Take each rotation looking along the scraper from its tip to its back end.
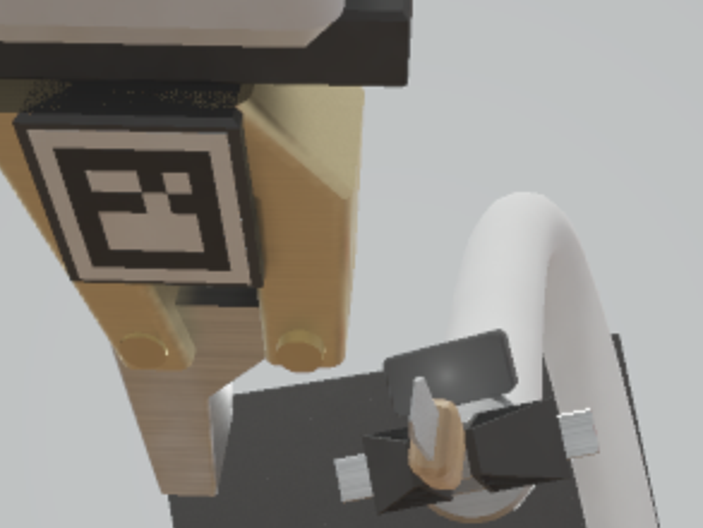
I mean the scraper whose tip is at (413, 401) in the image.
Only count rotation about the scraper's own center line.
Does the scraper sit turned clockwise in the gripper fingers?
yes
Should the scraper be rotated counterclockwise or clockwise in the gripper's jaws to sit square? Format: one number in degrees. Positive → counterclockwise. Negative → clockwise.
18
